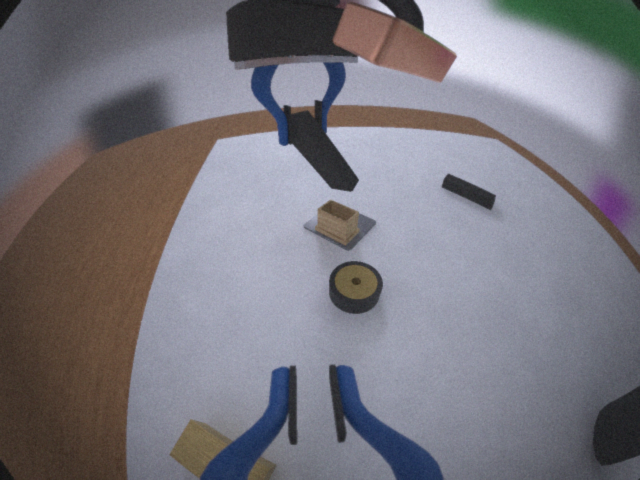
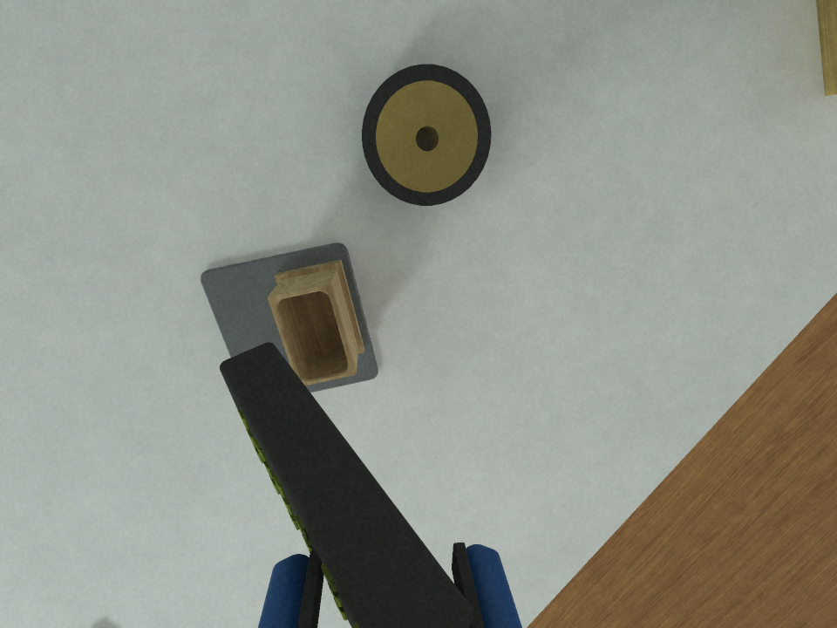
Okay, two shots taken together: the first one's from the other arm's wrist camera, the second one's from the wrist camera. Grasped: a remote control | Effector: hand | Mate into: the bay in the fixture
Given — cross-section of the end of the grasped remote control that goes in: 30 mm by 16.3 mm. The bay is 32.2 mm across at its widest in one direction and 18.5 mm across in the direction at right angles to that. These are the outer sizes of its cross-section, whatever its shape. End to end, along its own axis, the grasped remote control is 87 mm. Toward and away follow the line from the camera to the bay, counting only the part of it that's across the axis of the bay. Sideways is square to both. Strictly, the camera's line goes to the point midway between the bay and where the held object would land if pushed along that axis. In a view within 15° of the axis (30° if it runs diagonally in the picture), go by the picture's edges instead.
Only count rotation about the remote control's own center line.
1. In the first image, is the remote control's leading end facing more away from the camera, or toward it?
away

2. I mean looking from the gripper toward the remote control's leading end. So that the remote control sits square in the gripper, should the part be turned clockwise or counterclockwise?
clockwise

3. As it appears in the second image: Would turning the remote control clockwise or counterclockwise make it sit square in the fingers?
clockwise

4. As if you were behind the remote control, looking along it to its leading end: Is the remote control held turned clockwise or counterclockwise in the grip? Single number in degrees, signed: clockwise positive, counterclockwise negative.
-6

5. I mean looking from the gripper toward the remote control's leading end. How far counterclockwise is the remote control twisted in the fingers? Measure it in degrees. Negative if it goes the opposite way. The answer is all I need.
6
